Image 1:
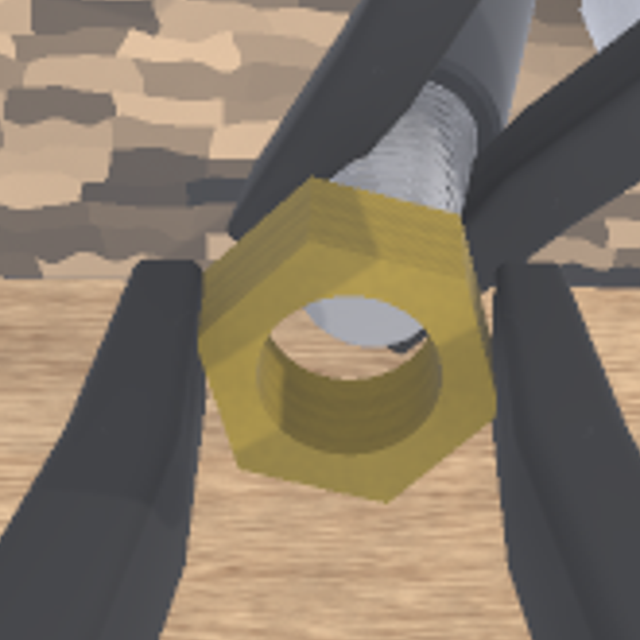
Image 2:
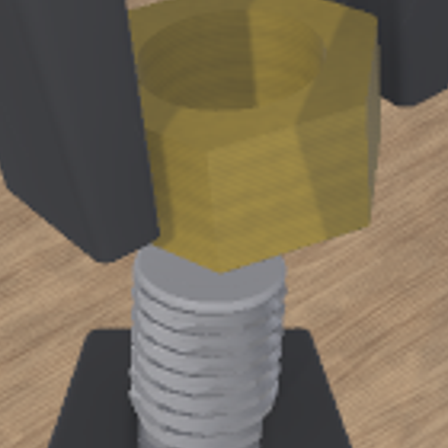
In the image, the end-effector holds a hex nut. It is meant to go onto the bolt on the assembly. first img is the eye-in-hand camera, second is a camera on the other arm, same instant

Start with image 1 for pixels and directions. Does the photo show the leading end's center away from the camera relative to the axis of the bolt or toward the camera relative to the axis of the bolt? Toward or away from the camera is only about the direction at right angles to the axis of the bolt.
Toward
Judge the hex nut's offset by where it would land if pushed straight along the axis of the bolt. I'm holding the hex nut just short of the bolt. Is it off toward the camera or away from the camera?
It's off toward the camera.
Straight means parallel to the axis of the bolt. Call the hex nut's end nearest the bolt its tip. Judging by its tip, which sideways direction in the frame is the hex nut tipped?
Left
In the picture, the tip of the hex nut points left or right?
left
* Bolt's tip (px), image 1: [366, 285]
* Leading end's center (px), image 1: [349, 304]
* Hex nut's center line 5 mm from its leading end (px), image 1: [349, 346]
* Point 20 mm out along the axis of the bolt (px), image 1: [312, 452]
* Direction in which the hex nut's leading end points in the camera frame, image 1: [-0.01, -0.47, 0.88]
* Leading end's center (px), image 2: [241, 180]
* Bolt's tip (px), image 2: [210, 262]
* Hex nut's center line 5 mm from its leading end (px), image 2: [235, 109]
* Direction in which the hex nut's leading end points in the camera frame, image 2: [0.07, 0.77, 0.64]
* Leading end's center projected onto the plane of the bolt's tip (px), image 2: [235, 282]
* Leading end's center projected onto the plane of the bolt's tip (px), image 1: [367, 250]
